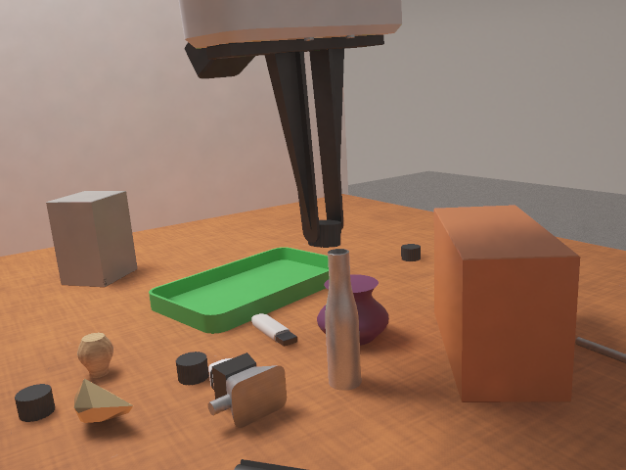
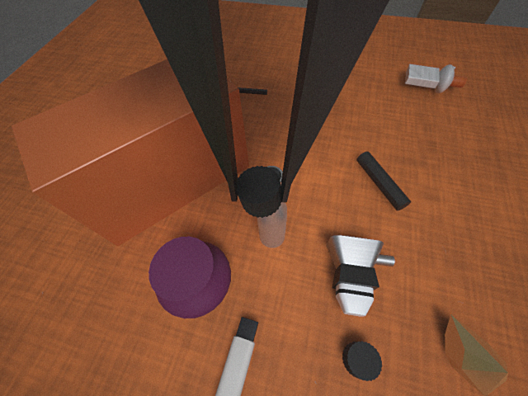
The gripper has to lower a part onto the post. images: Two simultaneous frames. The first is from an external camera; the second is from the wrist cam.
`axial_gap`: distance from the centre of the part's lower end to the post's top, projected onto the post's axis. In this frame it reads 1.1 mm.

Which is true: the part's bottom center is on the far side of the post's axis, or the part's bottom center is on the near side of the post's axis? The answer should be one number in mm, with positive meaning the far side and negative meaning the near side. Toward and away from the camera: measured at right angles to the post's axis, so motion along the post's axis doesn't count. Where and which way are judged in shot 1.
13.4
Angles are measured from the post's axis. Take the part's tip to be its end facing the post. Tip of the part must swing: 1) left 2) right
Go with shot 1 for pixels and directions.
2
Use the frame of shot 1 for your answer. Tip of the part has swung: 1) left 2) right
1
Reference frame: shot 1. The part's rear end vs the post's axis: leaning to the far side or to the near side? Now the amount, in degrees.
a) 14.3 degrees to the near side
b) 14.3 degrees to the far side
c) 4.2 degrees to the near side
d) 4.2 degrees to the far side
d
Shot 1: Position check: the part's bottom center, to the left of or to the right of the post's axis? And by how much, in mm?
Left, 8.1 mm
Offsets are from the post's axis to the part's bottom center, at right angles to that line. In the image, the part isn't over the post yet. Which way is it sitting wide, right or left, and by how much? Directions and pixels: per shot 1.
Left, 8.1 mm
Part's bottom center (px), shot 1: [324, 244]
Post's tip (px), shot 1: [338, 251]
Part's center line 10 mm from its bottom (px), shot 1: [324, 228]
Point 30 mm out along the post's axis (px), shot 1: [335, 201]
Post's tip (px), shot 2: [271, 175]
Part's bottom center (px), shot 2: [261, 199]
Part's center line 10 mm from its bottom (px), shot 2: [258, 188]
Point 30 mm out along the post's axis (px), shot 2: [270, 134]
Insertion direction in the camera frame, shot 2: [0.04, 0.49, 0.87]
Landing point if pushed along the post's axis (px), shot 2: [261, 200]
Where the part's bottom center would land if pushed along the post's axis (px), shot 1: [324, 246]
